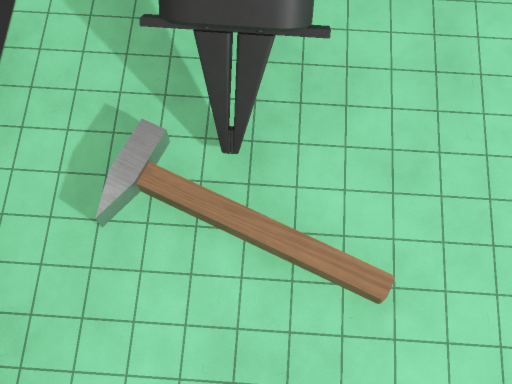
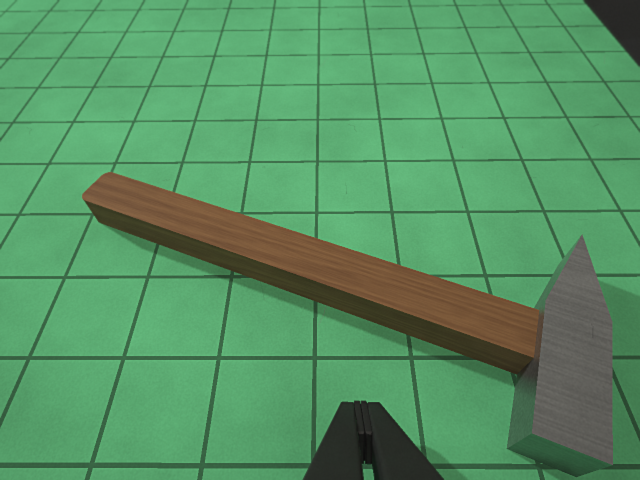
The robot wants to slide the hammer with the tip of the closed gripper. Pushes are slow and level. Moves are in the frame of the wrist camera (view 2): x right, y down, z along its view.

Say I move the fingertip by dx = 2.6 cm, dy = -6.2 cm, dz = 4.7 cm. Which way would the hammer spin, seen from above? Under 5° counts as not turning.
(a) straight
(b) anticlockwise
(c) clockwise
c

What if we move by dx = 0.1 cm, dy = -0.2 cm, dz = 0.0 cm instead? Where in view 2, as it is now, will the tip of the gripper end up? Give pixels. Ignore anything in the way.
(364, 407)
